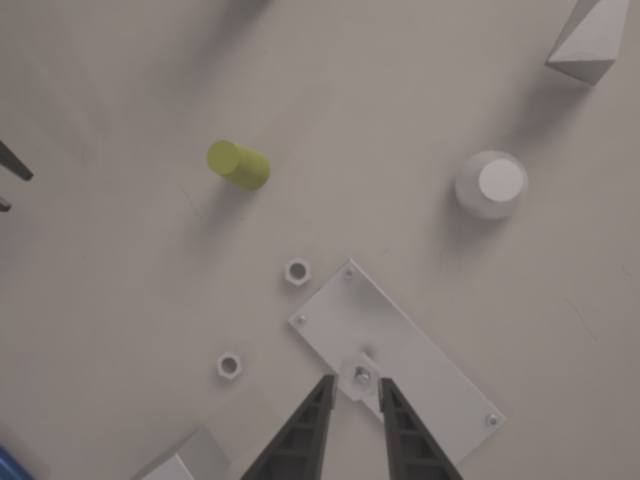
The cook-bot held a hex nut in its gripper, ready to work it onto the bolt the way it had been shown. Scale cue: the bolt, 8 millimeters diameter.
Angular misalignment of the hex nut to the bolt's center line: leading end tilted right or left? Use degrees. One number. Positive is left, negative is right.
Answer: +4

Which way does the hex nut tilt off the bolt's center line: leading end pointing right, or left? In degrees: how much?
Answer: left, 4 degrees

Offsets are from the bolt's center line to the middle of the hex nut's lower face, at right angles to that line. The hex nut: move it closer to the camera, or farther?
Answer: Farther
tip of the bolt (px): (361, 383)
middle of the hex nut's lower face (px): (358, 372)
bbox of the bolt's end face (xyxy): [353, 375, 370, 392]
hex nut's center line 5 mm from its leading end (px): (358, 377)
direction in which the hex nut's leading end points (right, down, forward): [0.10, -0.05, 0.99]
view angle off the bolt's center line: 19 degrees
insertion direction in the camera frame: [0.16, -0.01, 0.99]
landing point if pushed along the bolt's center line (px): (364, 342)
